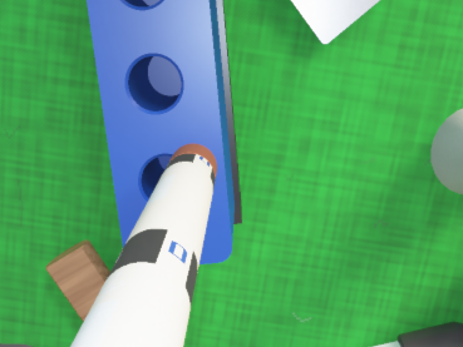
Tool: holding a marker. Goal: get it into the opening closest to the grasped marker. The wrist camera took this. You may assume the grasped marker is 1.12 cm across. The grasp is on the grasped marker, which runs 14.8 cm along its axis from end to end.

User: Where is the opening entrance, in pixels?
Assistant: (166, 182)
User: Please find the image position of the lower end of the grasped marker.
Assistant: (193, 166)
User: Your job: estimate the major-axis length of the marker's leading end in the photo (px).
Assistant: 39
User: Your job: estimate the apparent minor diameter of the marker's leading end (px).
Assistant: 38
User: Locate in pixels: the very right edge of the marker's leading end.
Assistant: (213, 166)
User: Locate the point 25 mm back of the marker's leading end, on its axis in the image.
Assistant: (185, 188)
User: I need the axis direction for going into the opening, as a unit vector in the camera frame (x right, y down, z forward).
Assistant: [0.02, -0.37, 0.93]
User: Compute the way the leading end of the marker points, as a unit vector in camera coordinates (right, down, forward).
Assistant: [0.02, -0.37, 0.93]
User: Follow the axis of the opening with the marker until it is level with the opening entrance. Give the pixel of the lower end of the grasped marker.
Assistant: (193, 166)
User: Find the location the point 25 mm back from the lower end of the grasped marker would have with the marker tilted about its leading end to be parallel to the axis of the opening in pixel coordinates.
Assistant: (185, 188)
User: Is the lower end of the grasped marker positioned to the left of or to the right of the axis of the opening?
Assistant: right
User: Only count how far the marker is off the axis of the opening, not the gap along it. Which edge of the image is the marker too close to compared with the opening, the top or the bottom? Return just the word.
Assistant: top
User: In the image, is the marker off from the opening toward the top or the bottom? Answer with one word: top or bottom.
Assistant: top
